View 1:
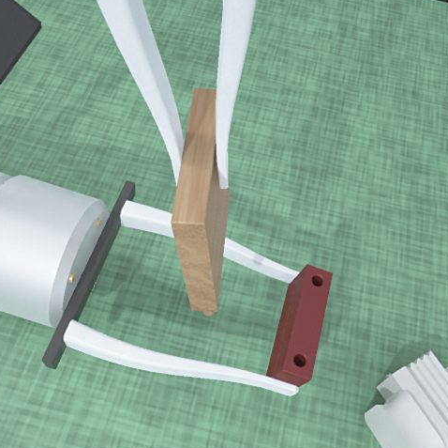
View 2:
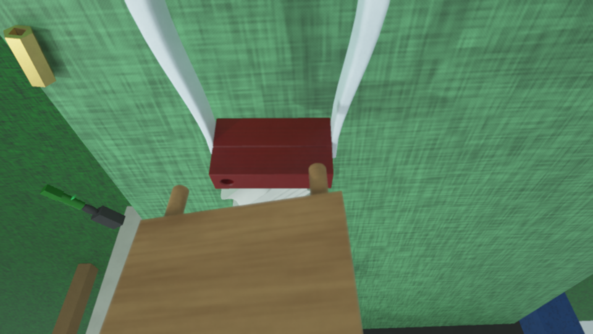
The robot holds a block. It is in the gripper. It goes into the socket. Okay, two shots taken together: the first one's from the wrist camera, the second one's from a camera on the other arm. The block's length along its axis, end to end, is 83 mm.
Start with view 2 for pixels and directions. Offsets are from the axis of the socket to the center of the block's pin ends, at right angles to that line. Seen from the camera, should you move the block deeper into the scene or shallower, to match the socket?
Deeper
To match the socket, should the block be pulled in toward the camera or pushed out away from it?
Pushed out
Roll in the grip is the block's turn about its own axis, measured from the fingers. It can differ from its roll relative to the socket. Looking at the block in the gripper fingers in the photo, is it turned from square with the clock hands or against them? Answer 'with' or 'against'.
with
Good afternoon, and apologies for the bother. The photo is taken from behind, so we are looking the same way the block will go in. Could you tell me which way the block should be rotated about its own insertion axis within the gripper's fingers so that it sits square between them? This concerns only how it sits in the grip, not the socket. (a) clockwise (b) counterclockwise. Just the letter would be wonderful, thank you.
b
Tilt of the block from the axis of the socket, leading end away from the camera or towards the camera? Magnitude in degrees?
away, 16 deg
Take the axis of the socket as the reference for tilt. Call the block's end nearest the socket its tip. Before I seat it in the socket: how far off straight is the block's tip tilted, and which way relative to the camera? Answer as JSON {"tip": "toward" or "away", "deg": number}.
{"tip": "away", "deg": 16}
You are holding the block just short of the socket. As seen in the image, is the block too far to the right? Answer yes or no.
No
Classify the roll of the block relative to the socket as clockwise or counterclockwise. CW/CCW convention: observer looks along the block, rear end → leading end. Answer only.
counterclockwise
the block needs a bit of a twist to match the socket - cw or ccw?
cw
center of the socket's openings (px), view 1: [309, 318]
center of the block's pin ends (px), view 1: [214, 265]
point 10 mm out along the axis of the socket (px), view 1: [316, 313]
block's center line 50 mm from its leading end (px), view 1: [206, 204]
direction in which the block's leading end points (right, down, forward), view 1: [0.02, 0.54, 0.84]
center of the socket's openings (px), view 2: [272, 182]
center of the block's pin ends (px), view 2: [247, 178]
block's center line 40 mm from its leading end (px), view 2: [233, 300]
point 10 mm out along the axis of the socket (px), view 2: [271, 200]
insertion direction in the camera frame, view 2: [0.00, -0.87, 0.49]
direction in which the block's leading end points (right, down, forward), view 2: [-0.02, -0.71, 0.71]
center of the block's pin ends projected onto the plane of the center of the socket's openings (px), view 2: [253, 108]
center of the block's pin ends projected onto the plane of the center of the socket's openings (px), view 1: [203, 286]
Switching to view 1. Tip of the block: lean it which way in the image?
Left
